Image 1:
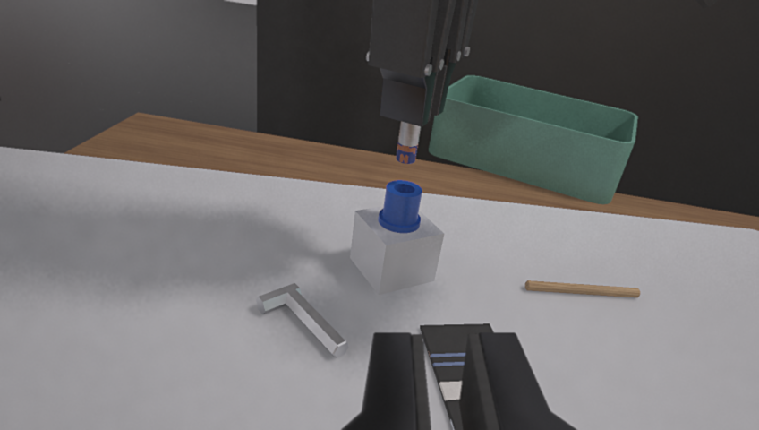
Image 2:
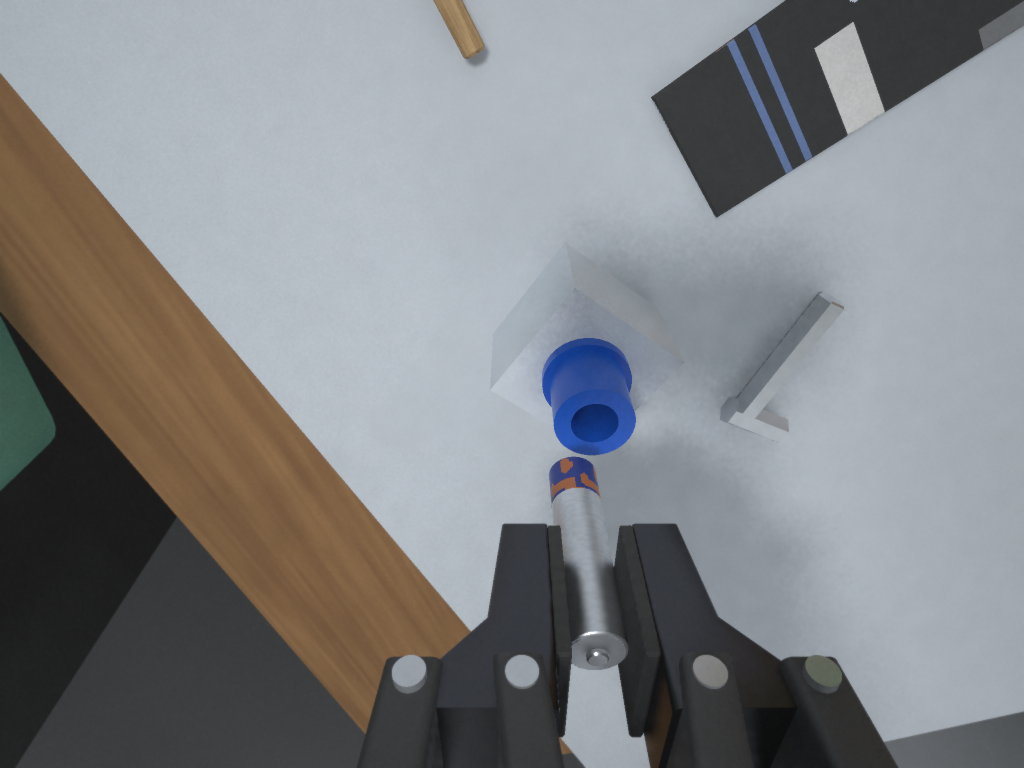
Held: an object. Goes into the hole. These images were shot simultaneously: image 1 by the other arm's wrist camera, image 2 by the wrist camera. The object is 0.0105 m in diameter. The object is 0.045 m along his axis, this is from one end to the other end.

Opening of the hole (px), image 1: [404, 188]
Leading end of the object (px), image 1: [405, 160]
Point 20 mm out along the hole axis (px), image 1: [409, 154]
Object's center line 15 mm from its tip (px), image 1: [409, 134]
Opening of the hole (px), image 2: [594, 423]
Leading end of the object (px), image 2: [572, 473]
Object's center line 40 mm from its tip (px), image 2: [594, 631]
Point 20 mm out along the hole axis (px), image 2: [605, 479]
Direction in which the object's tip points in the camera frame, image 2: [-0.01, -0.54, 0.84]
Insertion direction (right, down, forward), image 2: [0.00, -0.54, 0.84]
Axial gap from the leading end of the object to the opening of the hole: 13.1 mm
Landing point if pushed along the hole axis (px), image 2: [567, 437]
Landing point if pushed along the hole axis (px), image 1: [402, 182]

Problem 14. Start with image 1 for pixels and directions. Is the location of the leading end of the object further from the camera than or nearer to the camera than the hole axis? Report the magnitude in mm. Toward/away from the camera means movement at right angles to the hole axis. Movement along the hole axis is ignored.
Further, 7.3 mm

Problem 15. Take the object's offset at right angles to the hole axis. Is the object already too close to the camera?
No

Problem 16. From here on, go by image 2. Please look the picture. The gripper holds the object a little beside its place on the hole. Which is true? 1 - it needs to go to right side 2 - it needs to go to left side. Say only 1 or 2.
1
